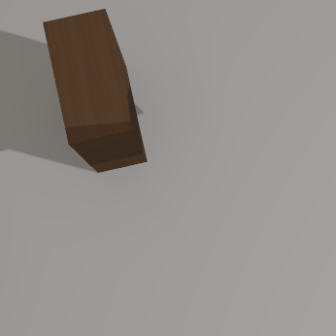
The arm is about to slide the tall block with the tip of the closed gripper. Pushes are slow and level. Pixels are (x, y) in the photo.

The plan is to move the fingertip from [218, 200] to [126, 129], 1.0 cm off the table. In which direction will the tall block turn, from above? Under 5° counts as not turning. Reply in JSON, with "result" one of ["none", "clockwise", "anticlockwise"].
{"result": "clockwise"}
